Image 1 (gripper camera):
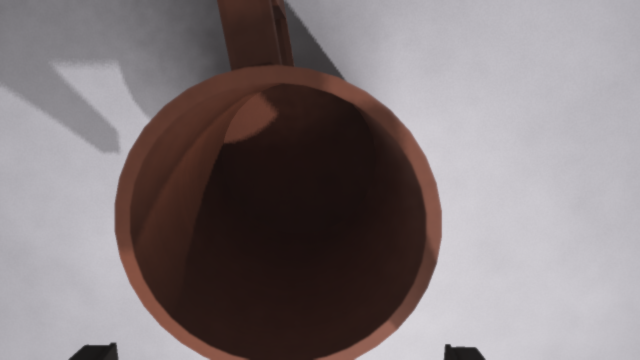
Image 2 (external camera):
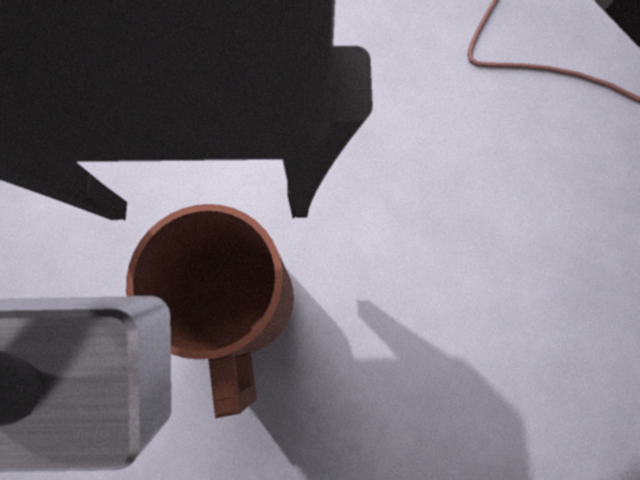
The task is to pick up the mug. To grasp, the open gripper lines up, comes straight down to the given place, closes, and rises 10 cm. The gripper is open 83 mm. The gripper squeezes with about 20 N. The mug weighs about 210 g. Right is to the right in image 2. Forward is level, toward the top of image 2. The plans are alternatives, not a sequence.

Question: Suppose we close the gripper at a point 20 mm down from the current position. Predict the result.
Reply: It slips out as the fingers close.

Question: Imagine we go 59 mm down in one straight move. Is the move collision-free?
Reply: Yes.

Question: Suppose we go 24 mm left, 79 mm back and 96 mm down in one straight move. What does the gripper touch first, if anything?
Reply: The mug

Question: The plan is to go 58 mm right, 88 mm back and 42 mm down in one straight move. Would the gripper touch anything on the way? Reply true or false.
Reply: true

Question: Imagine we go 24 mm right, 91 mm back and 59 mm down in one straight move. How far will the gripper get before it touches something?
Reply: About 27 mm

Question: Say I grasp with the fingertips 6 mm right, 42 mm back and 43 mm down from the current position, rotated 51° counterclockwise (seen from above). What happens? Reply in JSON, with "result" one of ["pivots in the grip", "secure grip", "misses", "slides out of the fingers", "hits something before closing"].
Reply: {"result": "secure grip"}
